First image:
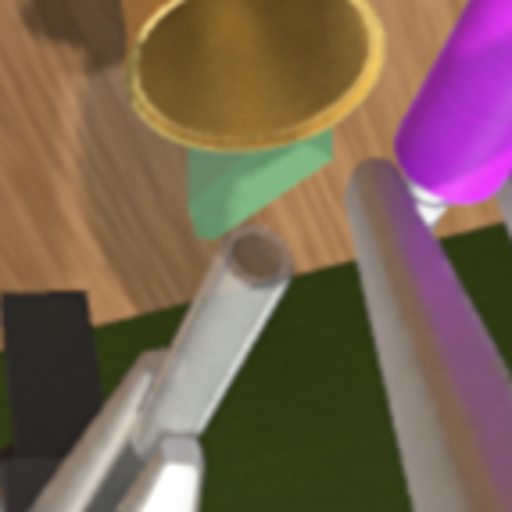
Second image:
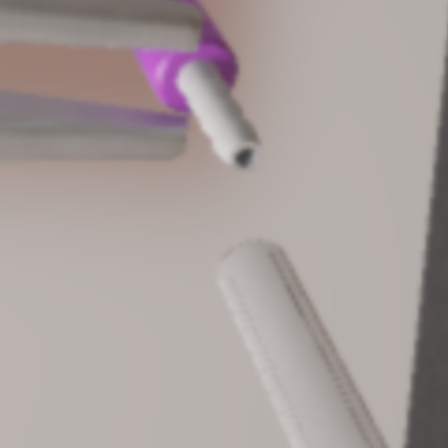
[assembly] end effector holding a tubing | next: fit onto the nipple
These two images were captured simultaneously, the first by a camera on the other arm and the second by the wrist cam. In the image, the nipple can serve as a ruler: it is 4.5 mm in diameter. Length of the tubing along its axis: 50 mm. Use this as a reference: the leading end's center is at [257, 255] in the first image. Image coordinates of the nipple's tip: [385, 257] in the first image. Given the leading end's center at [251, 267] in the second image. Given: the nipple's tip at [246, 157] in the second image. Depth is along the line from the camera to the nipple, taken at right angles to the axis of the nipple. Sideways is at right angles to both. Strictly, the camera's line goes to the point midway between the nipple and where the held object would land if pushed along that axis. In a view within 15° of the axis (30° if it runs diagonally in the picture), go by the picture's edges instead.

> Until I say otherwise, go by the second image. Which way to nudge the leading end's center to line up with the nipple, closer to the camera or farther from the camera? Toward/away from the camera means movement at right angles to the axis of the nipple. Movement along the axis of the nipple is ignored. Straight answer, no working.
closer

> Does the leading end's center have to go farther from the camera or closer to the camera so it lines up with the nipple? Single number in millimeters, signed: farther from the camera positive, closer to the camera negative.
-10

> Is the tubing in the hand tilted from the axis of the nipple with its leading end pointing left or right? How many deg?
right, 2°

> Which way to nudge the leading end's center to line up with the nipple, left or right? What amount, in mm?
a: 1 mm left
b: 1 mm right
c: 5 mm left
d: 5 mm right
d
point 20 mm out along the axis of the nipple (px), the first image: [332, 341]
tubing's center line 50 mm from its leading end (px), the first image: [160, 440]
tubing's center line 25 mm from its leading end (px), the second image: [327, 421]
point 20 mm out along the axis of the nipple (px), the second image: [309, 262]
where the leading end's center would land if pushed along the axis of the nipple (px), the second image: [244, 253]
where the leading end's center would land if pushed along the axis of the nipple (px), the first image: [263, 243]
